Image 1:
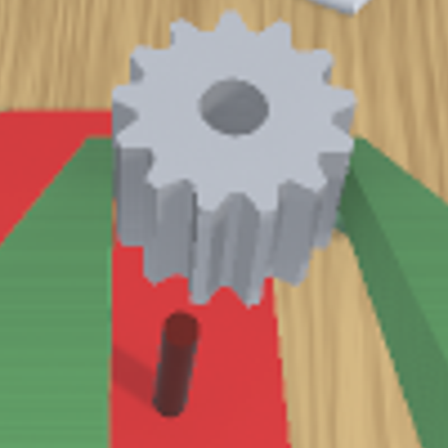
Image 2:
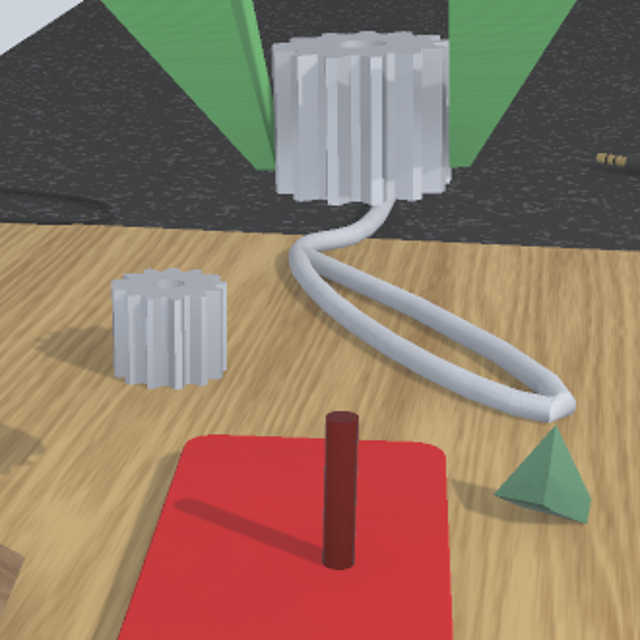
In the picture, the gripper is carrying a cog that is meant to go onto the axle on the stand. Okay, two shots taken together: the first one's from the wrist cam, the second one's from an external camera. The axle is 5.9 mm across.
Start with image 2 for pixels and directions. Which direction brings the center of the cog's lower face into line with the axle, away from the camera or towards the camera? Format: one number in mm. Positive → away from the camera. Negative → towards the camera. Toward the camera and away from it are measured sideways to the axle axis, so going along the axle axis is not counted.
2.9
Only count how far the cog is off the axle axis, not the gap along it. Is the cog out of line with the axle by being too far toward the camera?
Yes
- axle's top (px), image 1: (181, 329)
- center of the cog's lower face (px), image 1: (222, 206)
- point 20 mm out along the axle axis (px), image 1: (191, 268)
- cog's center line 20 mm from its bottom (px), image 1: (232, 120)
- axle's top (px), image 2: (342, 416)
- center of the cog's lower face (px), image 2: (362, 184)
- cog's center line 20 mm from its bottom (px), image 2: (361, 61)
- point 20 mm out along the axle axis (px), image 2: (345, 307)
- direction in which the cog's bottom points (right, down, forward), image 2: [0.04, 0.92, 0.38]
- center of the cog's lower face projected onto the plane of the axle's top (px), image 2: (354, 422)
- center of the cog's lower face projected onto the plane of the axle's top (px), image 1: (197, 345)
